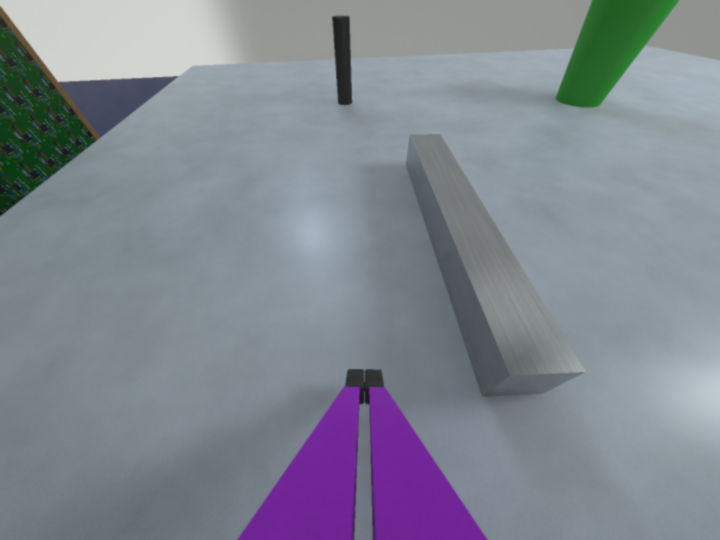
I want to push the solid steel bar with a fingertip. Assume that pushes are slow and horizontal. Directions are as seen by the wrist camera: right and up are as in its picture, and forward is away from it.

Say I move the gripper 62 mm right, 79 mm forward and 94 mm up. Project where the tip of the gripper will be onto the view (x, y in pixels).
(441, 215)

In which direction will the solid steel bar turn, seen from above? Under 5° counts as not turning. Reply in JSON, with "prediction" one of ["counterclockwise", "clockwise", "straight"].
{"prediction": "straight"}

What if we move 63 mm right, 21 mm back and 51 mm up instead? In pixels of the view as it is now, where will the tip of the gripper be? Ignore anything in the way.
(527, 269)

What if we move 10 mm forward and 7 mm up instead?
(364, 355)

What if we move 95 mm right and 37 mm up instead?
(565, 297)
